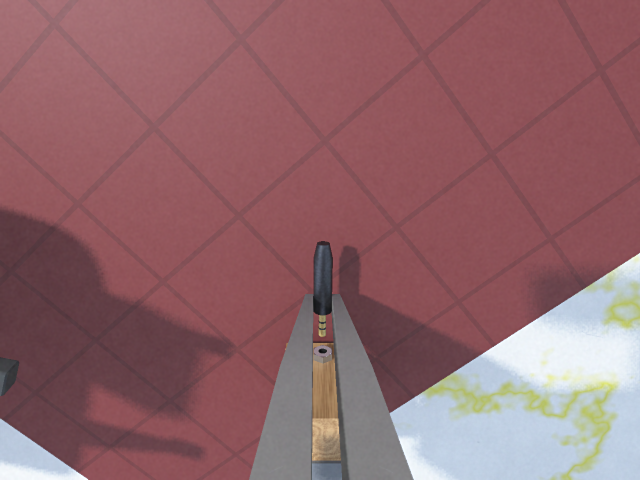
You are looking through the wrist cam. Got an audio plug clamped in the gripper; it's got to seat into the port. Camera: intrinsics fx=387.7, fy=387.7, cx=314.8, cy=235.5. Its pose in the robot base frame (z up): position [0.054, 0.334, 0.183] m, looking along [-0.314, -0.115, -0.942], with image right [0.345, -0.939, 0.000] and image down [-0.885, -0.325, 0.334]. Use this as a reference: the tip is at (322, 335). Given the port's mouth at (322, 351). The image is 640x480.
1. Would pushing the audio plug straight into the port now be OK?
Yes. It's lined up and straight, so push it straight in.

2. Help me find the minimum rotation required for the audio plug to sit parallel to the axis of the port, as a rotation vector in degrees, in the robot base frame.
[0, 0, 0]

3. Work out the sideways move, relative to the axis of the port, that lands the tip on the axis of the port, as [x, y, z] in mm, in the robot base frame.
[0.1, -0.3, 0.0]
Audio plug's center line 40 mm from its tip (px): (323, 260)
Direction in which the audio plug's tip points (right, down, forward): [0.00, 0.94, 0.34]
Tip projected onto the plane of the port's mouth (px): (322, 351)
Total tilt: 0.4°
